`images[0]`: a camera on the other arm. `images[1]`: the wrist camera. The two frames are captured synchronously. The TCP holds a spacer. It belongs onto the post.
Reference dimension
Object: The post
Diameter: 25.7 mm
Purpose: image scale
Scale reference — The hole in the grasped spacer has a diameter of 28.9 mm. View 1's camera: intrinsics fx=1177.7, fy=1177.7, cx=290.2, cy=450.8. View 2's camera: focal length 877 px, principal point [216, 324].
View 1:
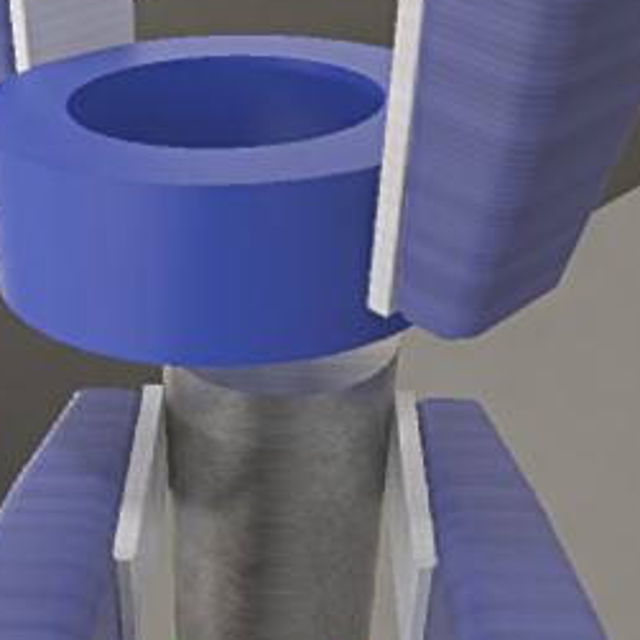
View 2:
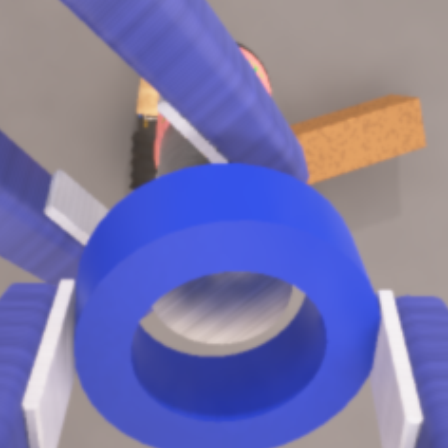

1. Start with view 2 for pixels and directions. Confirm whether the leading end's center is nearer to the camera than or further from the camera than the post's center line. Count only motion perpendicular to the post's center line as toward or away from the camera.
Nearer
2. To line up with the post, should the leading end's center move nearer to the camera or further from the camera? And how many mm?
7.5 mm further
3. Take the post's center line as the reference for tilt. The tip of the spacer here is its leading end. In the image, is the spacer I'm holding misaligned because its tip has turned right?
No
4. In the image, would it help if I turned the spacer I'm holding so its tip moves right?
Yes
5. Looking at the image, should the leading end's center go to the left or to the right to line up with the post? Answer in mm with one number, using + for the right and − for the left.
+0.2
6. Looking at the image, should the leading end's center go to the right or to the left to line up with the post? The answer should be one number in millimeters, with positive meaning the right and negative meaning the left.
+0.2
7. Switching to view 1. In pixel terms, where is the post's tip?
[280, 327]
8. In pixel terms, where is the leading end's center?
[233, 258]
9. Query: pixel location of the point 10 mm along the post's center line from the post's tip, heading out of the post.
[283, 244]
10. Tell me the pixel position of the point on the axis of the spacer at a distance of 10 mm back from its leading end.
[229, 158]
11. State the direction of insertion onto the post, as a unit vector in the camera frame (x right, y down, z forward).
[-0.03, 0.79, 0.62]
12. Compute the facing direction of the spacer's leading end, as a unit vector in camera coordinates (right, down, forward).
[0.01, 0.84, 0.54]
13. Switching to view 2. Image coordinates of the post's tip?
[219, 286]
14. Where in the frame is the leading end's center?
[218, 288]
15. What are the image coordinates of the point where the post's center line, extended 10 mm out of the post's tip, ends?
[220, 320]
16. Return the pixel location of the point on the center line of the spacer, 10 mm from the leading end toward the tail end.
[225, 327]
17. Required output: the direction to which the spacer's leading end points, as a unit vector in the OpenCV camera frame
[-0.10, -0.62, 0.77]
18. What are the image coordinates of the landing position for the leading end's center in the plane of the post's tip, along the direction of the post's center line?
[217, 250]
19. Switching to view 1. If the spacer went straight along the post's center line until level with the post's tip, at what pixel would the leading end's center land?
[233, 356]
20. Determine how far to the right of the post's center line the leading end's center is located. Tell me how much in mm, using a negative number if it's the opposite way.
-5.0
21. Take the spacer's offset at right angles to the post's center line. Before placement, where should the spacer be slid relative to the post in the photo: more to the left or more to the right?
It should be slid more to the right.
